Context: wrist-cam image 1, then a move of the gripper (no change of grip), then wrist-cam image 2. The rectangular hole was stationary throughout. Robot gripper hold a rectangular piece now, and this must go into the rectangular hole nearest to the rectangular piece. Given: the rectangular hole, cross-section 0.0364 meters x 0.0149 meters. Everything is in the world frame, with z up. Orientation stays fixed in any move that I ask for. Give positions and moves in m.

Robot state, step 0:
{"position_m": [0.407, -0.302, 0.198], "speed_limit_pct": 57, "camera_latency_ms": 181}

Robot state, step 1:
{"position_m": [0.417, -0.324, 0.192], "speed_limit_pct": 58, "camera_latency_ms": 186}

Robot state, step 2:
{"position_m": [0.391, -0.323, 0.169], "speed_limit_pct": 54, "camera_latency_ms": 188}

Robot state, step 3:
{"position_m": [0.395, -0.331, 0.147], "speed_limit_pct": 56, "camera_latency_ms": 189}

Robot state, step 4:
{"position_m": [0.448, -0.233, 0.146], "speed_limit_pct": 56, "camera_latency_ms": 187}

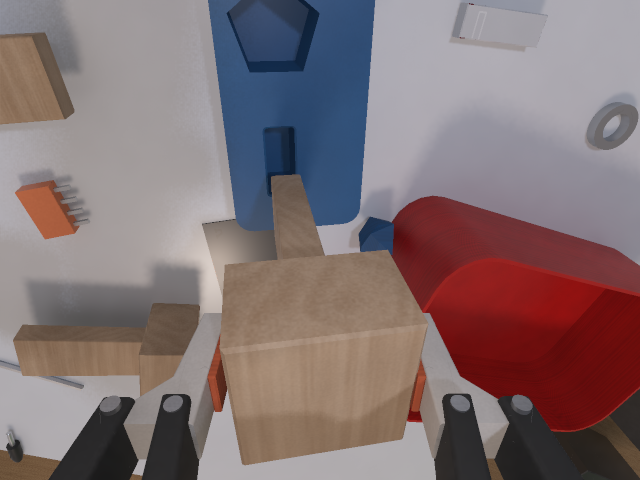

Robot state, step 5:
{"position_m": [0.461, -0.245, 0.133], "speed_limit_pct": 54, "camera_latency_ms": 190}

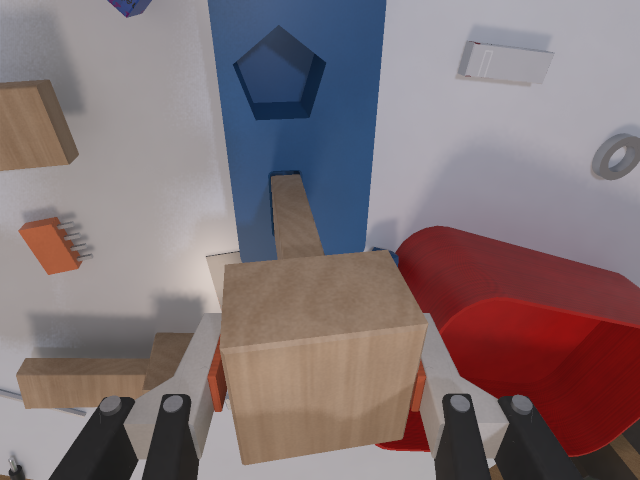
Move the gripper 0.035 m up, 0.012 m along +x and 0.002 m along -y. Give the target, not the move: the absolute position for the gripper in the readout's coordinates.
[0.473, -0.247, 0.168]
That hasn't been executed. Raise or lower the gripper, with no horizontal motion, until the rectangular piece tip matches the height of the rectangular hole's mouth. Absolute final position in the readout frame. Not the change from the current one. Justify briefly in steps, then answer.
Now at [0.461, -0.245, 0.133]
Move by [0.000, 0.000, -0.003]
x: 0.461 + 0.000 = 0.461
y: -0.245 + 0.000 = -0.245
z: 0.133 - 0.003 = 0.130
=> [0.461, -0.245, 0.130]
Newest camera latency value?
190 ms
